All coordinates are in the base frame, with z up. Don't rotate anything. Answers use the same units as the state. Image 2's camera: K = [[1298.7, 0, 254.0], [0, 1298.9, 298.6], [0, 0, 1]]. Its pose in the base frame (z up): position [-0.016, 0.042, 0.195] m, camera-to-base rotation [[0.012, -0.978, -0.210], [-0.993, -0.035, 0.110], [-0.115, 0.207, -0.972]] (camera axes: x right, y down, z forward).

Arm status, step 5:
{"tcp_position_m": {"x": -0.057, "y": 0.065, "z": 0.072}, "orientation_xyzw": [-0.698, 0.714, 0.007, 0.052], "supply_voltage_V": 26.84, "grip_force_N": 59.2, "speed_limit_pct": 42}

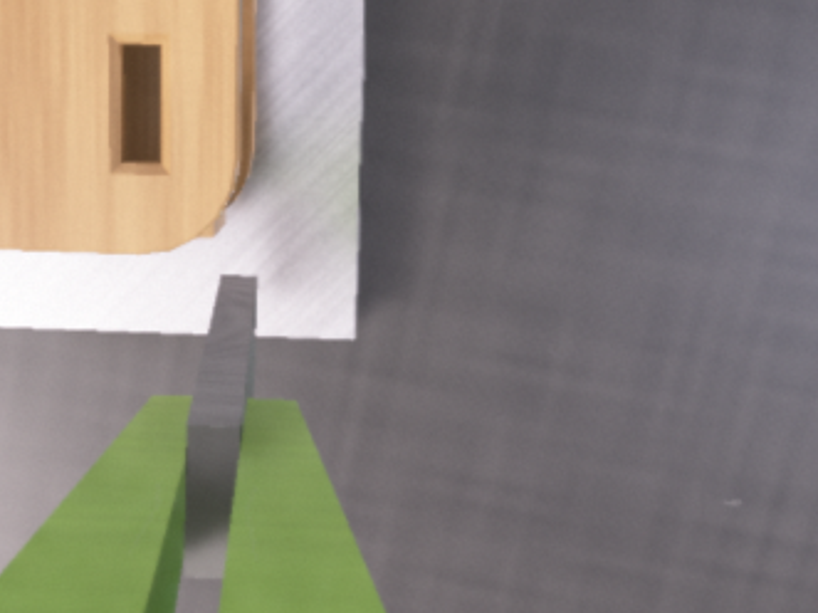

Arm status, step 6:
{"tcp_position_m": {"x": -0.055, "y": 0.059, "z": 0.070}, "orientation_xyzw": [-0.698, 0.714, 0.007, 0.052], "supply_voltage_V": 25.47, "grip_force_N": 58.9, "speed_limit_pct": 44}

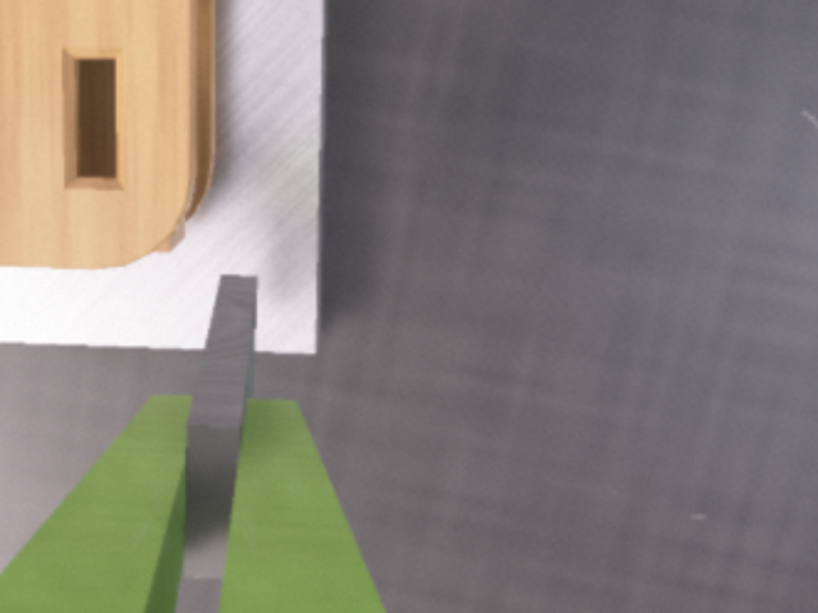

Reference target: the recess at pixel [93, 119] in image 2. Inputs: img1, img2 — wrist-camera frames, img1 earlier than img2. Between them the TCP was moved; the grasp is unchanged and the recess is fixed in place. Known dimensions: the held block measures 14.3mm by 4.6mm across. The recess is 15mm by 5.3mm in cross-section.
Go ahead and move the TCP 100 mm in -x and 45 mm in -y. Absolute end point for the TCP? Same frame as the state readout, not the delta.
{"x": -0.155, "y": 0.014, "z": 0.070}

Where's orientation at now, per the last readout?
[-0.698, 0.714, 0.007, 0.052]
